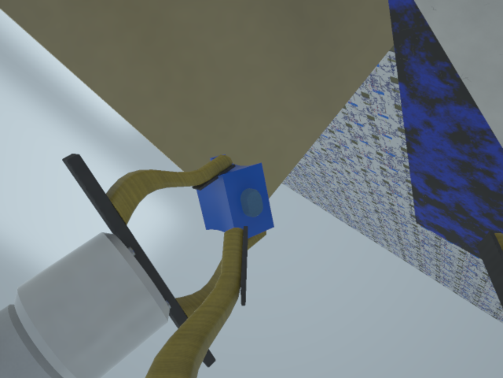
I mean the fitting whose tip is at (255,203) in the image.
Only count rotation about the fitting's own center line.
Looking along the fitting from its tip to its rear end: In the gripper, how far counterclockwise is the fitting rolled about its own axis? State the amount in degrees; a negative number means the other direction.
-16
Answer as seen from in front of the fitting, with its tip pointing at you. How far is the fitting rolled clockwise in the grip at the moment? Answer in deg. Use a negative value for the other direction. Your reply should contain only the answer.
+16
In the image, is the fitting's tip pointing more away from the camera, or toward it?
Toward
